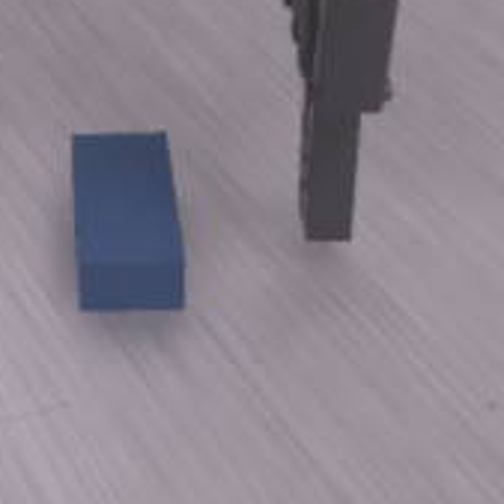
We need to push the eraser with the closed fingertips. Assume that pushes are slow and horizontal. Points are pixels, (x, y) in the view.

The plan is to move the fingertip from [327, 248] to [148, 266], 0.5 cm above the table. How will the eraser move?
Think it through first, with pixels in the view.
In the view, it goes mostly left.
The center of mass is at [125, 217].
The push's line passes below the center of mass.
Pushing left, below the center of mass, turns it clockwise.
Answer: It slides, and turns clockwise by about 20° (seen from above).
